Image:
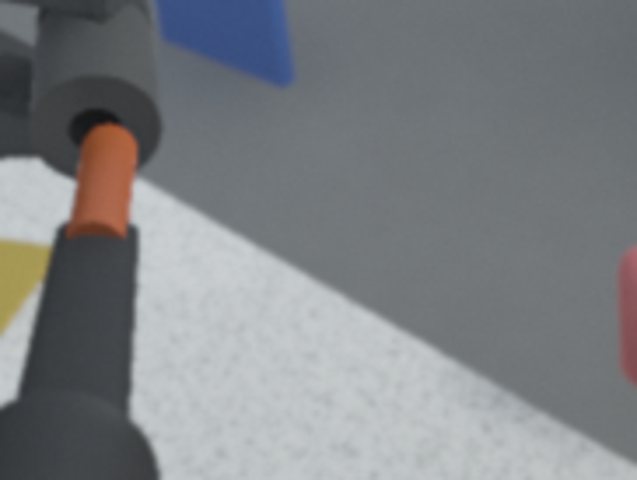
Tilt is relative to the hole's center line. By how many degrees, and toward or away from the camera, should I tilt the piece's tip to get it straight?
11.7 degrees, toward the camera.

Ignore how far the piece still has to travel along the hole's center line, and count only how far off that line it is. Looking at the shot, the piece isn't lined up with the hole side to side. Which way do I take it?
Left

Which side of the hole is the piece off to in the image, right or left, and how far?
Right, 1.4 mm

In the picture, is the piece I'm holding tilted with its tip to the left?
No
